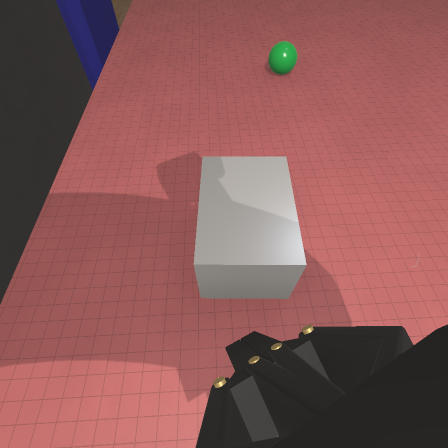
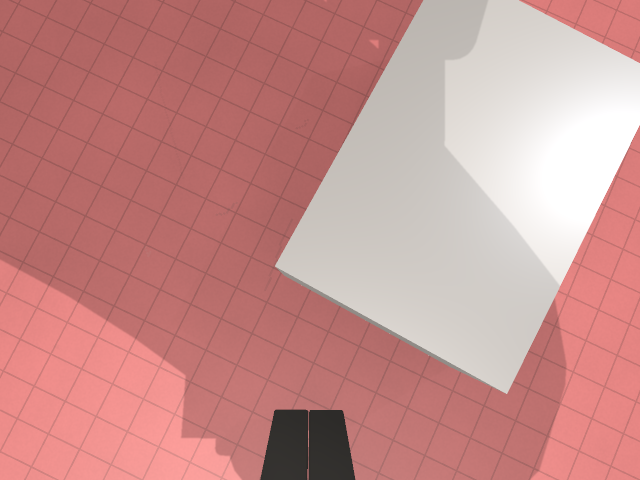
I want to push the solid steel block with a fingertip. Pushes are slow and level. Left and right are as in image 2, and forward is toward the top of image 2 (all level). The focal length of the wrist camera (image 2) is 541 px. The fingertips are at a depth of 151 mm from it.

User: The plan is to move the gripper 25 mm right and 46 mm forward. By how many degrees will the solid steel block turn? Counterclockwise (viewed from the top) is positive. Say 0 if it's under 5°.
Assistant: 0

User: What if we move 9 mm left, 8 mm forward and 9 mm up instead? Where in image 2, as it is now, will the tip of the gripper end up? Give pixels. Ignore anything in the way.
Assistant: (274, 420)

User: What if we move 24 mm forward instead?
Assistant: (308, 357)
